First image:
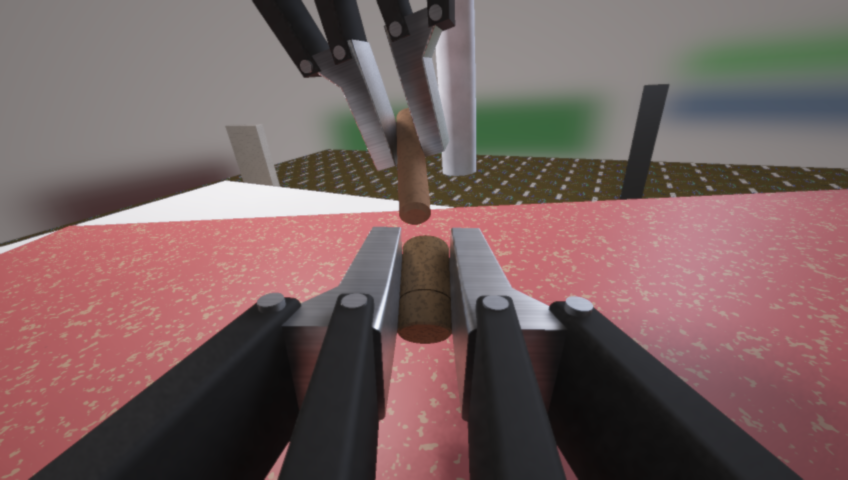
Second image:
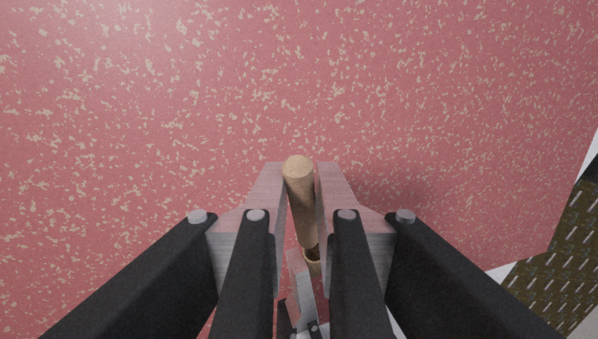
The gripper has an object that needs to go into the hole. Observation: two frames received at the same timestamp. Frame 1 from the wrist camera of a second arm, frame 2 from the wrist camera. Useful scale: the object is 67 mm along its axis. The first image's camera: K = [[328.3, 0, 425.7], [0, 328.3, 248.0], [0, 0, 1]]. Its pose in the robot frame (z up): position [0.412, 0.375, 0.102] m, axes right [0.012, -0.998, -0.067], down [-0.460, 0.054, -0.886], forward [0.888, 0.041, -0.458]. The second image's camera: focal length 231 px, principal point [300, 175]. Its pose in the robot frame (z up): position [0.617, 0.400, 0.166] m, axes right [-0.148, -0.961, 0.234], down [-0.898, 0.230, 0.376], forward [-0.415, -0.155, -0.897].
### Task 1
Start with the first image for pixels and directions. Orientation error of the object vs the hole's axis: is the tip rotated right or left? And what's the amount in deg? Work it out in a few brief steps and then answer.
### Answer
Tip at [415, 217]
50 mm back along its center line: [409, 138]
If it were straight, that would be at [418, 135]
The difference has a component of 8.7 px left
At about 2.18 px/mm, that's 8.7 / 2.18 = 4.0 mm
Its rear end leans asin(4.0 / 50) = 5° that way, so its tip points right
Answer: Right, 5 degrees

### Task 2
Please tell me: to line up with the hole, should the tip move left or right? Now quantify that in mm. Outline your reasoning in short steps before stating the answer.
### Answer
Tip at [415, 217], hole at [425, 249]
Gap along the axis ≈ 15.9 mm
Pushed straight in, it lands at [413, 252]
Its miss has a component of 11.8 px left
Scale that way ≈ 2.98 px/mm
Offset = 11.8 / 2.98 = 4.0 mm
Answer: Right, 4.0 mm

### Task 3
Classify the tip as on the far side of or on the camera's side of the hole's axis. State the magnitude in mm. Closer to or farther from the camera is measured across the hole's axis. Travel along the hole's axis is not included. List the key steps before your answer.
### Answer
The first image: tip at [415, 217], hole at [425, 249]
The second image: tip at [308, 240], hole at [314, 251]
Let g be the gap along the axis, d the offset away from the first image's camera, and s the offset to the right in the first image
s ≈ -4.0 mm
In the first image it looks 11.8 mm out along the axis: 0.81 g - 0.59 d - 0.01 s = 11.8
In the second image it looks 5.7 mm out along the axis: 0.38 g + 0.8 d + 0.46 s = 5.7
Solving: g = 15.9 mm, d = 1.9 mm
Answer: Far side, 1.9 mm

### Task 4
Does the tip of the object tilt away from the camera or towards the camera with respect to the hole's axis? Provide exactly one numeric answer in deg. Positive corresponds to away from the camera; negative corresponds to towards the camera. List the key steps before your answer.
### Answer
Tip at [415, 217]
50 mm back along its center line: [409, 138]
If it were straight, that would be at [418, 135]
The difference has a component of 2.7 px away from the camera
At about 1.89 px/mm, that's 2.7 / 1.89 = 1.4 mm
Its rear end leans asin(1.4 / 50) = 2° that way, so its tip points towards the camera
Answer: -2
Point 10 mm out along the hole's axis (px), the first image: [426, 226]
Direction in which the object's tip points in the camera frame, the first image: [0.07, 0.79, -0.61]
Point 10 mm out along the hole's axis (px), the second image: [314, 244]
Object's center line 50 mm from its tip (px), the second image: [300, 190]
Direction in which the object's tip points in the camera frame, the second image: [0.09, 0.64, 0.76]
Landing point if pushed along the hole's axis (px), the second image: [307, 251]
